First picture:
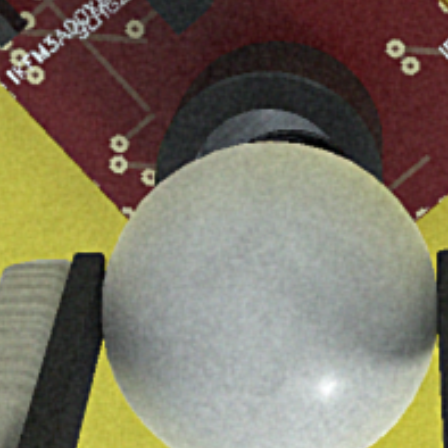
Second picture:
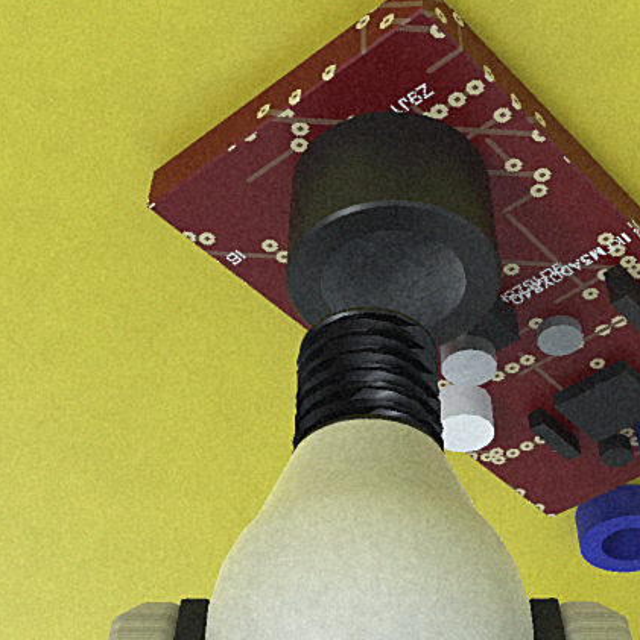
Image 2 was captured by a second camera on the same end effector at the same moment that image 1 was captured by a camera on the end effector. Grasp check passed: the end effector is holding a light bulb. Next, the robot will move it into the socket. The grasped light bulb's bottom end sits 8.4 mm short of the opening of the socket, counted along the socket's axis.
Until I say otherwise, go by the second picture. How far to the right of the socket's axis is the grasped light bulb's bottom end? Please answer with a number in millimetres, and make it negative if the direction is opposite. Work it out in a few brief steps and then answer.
Leading end at (367, 351), socket at (393, 284)
Gap along the axis ≈ 8.4 mm
Pushed straight in, it lands at (367, 291)
Its miss has a component of 26.1 px left
Scale that way ≈ 9.66 px/mm
Offset = 26.1 / 9.66 = 2.7 mm
Final answer: -2.7
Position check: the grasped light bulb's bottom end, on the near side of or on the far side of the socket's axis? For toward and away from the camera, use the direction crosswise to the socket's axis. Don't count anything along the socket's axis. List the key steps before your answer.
The second picture: leading end at (367, 351), socket at (393, 284)
The first picture: leading end at (291, 197), socket at (268, 183)
Let g be the gap along the axis, d the offset away from the second picture's camera, and s the offset to the right in the second picture
s ≈ -2.7 mm
In the second picture it looks 6.6 mm out along the axis: 0.7 g + 0.71 d + 0.01 s = 6.6
In the first picture it looks 0.8 mm out along the axis: 0.28 g - 0.93 d + 0.24 s = 0.8
Solving: g = 8.5 mm, d = 1.0 mm
Final answer: far side
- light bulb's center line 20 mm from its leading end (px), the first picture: (278, 267)
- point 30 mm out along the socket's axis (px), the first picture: (244, 285)
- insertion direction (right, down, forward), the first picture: [-0.02, -0.24, 0.97]
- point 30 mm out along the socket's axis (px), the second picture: (400, 535)
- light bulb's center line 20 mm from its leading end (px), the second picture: (368, 526)
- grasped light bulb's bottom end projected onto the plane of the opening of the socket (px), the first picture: (296, 173)
